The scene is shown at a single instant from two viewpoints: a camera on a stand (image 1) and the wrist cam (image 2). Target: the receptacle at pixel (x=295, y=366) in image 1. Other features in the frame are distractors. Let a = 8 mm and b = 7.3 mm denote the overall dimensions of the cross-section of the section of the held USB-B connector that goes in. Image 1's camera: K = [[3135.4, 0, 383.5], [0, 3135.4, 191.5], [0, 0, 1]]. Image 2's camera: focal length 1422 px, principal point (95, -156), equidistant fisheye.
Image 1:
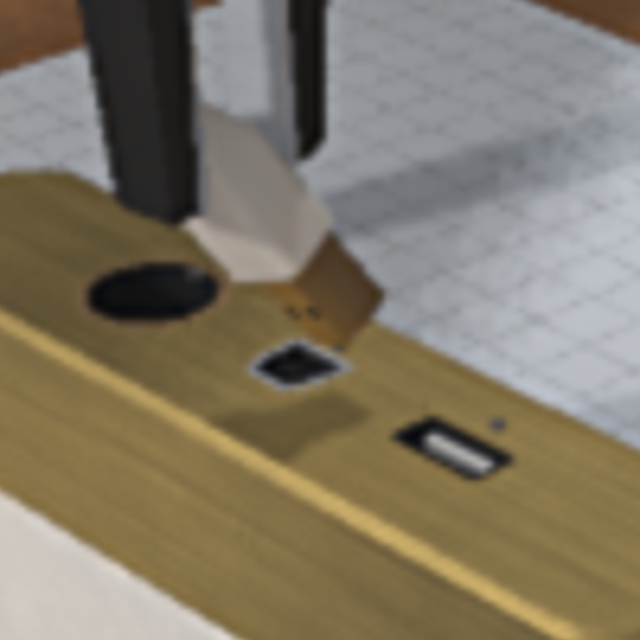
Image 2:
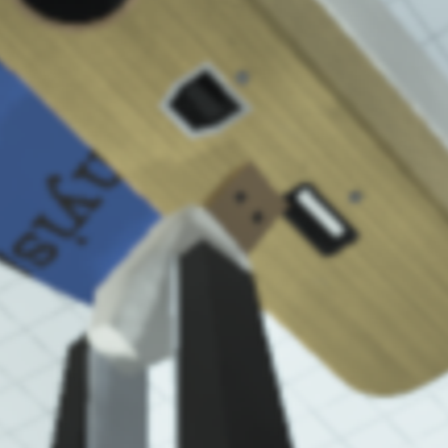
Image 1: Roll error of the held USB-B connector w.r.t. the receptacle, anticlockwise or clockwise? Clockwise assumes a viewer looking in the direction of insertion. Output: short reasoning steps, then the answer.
Across its tip, its midline runs from (333, 347) to (366, 297)
Matched to the receptacle, that would run from (330, 346) to (369, 297)
So it's rolled about 8° anticlockwise
=> Anticlockwise
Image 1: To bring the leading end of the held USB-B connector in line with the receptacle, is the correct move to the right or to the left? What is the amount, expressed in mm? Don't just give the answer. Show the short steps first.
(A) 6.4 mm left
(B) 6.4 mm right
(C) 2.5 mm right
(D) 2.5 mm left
Tip at (349, 322), receptacle at (295, 366)
Gap along the axis ≈ 9.3 mm
Pushed straight in, it lands at (353, 395)
Its miss has a component of 56.8 px to the right
Scale that way ≈ 8.81 px/mm
Offset = 56.8 / 8.81 = 6.4 mm
=> A
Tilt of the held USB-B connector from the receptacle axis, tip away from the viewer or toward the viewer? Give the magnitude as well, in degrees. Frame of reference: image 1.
7° away
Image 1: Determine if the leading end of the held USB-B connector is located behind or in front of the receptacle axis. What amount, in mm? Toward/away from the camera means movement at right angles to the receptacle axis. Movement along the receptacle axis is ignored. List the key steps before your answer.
Image 1: tip at (349, 322), receptacle at (295, 366)
Image 2: tip at (253, 189), receptacle at (202, 103)
Let g be the gap along the axis, d the offset away from image 1's camera, and s the offset to the right in image 1
s ≈ 6.4 mm
In image 1 it looks 4.5 mm out along the axis: 0.88 g + 0.47 d = 4.5
In image 2 it looks 12.0 mm out along the axis: 0.56 g - 0.82 d + 0.07 s = 12.0
Solving: g = 9.3 mm, d = -7.8 mm
=> 7.8 mm in front
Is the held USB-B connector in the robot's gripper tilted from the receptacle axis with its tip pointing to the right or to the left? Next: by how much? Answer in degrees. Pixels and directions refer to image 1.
33° right
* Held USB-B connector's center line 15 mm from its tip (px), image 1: (269, 231)
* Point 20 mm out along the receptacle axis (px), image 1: (285, 209)
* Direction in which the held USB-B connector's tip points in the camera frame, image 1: [0.58, 0.68, 0.45]
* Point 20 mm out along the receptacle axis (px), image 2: (210, 194)
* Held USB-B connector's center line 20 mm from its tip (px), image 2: (173, 284)
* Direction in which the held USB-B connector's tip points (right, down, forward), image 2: [0.56, -0.43, 0.71]
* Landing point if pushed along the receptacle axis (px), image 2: (248, 148)
